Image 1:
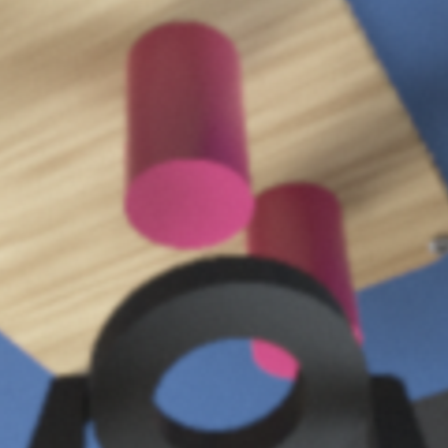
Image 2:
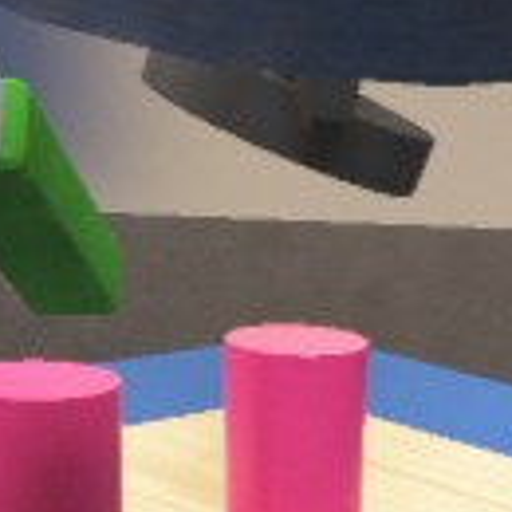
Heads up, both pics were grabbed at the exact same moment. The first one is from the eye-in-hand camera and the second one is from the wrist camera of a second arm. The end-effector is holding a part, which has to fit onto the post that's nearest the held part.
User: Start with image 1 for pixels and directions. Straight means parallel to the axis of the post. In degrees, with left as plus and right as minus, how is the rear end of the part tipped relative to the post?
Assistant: -6.4°

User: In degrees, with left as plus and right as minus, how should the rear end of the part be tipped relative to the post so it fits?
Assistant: +6.4°

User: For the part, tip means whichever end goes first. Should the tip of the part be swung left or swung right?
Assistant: It should be swung right.

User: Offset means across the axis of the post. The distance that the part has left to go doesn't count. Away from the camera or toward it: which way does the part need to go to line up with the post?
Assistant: toward

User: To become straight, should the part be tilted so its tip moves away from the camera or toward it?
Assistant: It should be tilted so its tip moves toward the camera.

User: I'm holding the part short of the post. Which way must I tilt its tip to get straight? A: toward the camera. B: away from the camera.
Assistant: A

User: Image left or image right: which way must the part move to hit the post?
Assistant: Image left

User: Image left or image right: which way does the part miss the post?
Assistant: Image right
